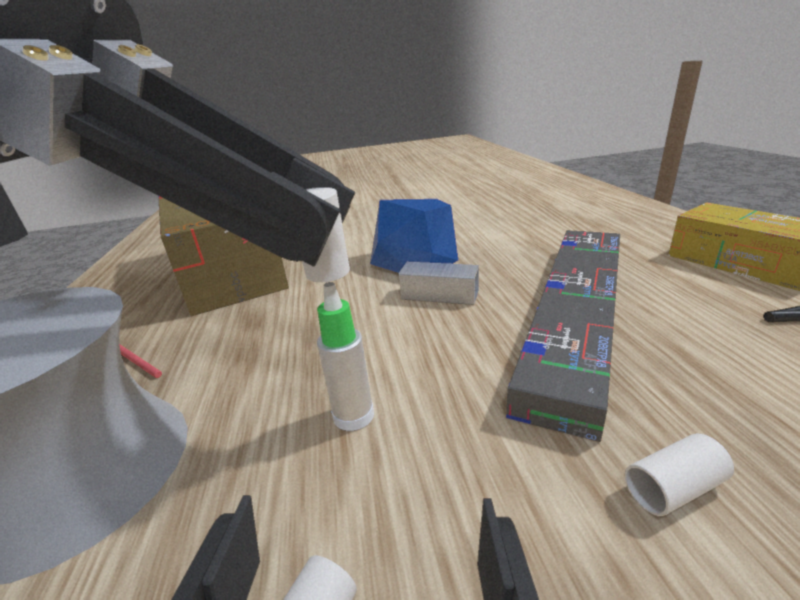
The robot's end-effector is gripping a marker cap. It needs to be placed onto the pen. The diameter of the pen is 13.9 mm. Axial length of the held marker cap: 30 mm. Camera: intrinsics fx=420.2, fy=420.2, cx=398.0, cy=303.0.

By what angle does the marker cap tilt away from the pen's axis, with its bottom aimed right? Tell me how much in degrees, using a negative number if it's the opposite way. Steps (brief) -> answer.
Bottom at (327, 272)
10 mm back along its center line: (322, 247)
If it were straight, that would be at (323, 247)
The difference has a component of 0.4 px left
At about 2.78 px/mm, that's 0.4 / 2.78 = 0.1 mm
Its top leans asin(0.1 / 10) = 1° that way, so its bottom points right
Answer: 1
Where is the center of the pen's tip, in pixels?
(328, 284)
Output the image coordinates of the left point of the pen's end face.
(323, 285)
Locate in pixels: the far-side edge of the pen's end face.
(328, 282)
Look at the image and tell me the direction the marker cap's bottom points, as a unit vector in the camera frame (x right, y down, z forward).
[0.10, 0.86, 0.51]
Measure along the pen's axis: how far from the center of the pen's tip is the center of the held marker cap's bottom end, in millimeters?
4.2 mm
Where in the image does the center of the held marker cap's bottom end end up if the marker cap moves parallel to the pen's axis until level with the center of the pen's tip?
(329, 282)
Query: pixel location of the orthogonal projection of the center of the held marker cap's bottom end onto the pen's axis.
(327, 274)
